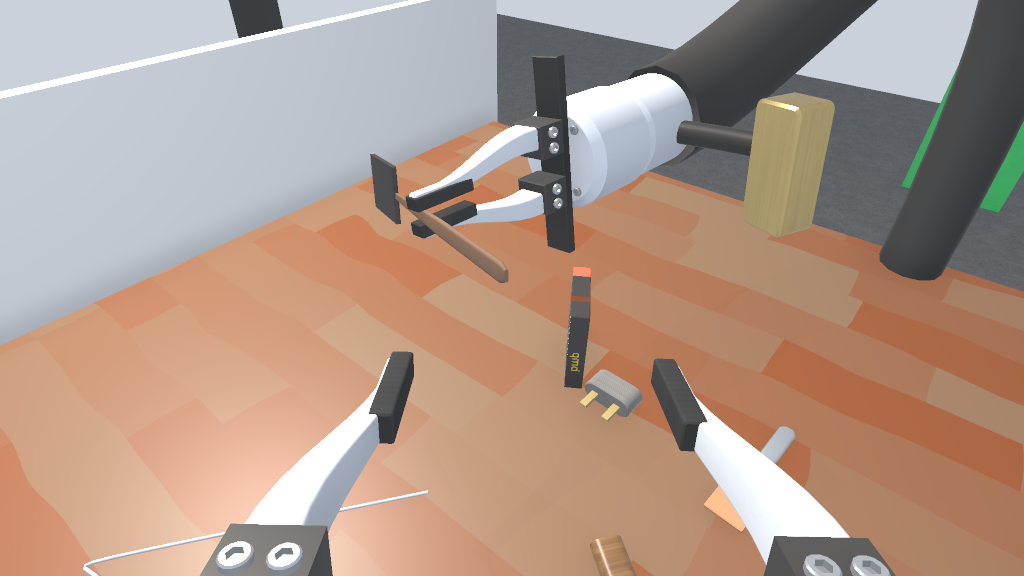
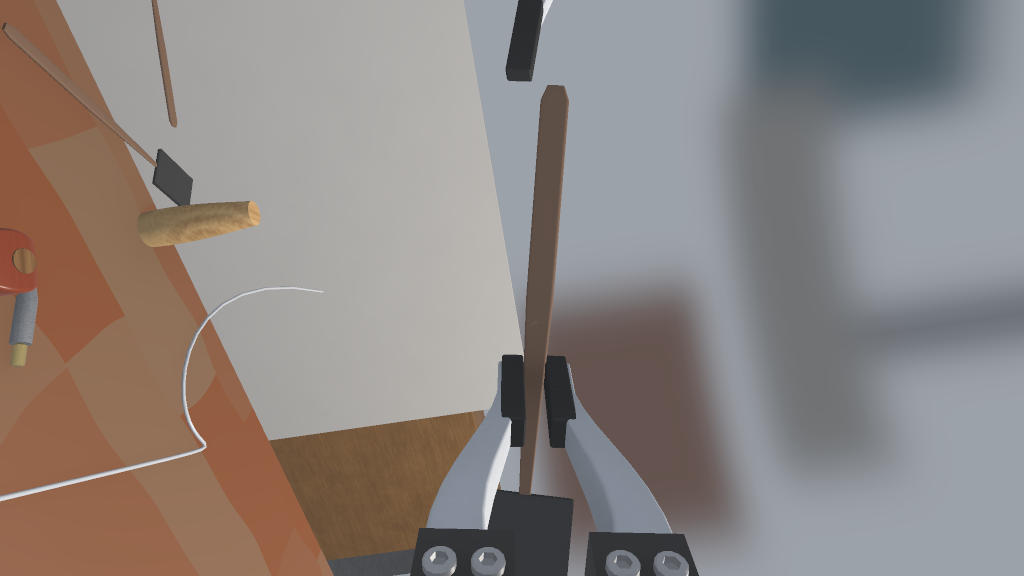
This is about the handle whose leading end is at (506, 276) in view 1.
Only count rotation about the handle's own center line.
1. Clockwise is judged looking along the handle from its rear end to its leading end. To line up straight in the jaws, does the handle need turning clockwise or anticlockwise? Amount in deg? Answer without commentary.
Clockwise, 8 deg

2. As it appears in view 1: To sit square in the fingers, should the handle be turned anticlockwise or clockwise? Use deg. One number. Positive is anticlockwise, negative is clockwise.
8
